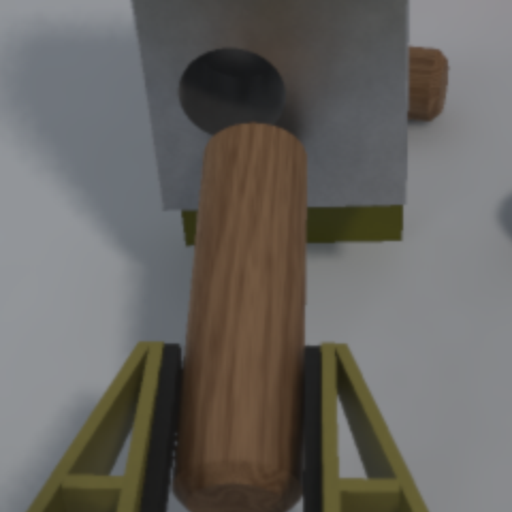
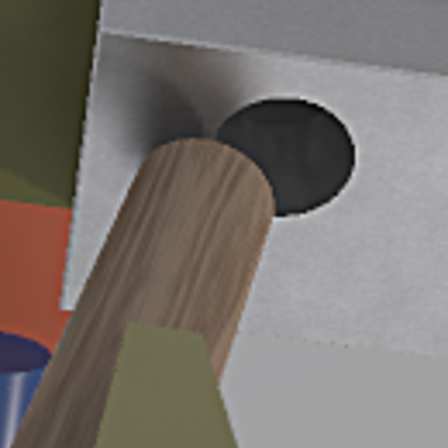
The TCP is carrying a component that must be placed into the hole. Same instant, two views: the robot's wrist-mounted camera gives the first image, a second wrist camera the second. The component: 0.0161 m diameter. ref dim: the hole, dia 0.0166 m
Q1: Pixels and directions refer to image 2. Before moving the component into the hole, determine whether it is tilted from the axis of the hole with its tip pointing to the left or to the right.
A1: Right
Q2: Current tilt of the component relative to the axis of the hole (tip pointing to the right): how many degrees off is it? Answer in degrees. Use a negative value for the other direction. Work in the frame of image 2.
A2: 12
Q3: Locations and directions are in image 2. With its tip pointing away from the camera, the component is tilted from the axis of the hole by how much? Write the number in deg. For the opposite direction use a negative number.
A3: 3
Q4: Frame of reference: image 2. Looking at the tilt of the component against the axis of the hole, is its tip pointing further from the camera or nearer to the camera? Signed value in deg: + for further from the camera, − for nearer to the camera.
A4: 3
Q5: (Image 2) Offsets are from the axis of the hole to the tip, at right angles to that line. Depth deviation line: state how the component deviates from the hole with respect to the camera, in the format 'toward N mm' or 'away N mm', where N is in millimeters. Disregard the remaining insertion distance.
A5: away 1.8 mm
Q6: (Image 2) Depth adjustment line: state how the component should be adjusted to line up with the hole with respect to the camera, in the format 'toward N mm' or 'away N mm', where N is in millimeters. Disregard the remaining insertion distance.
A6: toward 1.8 mm
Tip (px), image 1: [255, 149]
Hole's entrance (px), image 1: [232, 94]
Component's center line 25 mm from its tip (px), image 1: [248, 279]
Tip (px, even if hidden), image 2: [207, 190]
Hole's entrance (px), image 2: [282, 158]
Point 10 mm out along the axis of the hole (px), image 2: [284, 212]
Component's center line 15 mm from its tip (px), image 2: [176, 268]
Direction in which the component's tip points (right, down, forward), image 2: [0.21, -0.54, 0.81]
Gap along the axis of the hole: 3.4 mm
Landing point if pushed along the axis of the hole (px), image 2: [207, 172]
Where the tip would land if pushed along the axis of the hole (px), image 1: [256, 137]
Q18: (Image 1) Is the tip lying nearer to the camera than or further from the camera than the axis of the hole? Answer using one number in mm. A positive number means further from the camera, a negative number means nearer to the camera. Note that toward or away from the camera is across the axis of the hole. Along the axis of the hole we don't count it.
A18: 7.4
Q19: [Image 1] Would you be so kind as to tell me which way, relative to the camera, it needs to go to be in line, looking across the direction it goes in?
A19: Toward the camera
